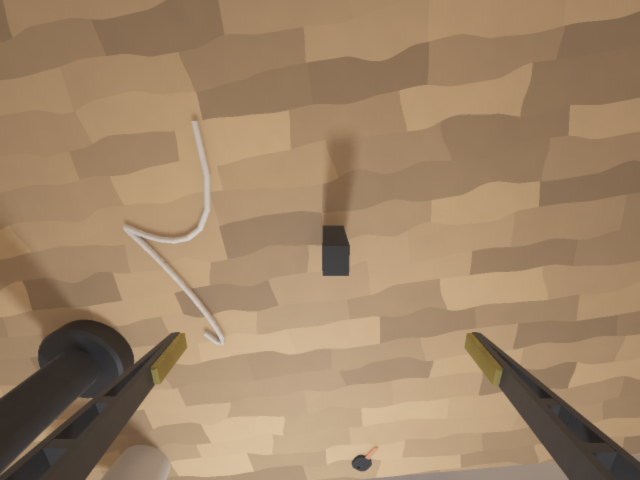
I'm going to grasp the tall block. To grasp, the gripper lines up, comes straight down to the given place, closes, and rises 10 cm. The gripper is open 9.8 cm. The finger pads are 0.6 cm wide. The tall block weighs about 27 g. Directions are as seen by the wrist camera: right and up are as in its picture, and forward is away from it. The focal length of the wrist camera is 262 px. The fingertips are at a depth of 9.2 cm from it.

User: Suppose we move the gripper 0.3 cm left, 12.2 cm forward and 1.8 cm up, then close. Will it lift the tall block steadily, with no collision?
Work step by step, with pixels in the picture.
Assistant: Open fingertips: [259, 261] and [378, 260]
Their height above the table: 4.4 cm
Way in: clear.
The fingers overlap it by 2.1 cm from their tips.
Width at the pads: 2.4 cm
Once gripped, the pads press on it head-on.
Weight: about 27 g
Center of mass: [334, 247], 0.7 cm horizontally from the middle of where it's gripped
The pads can hold that.
Answer: Yes.
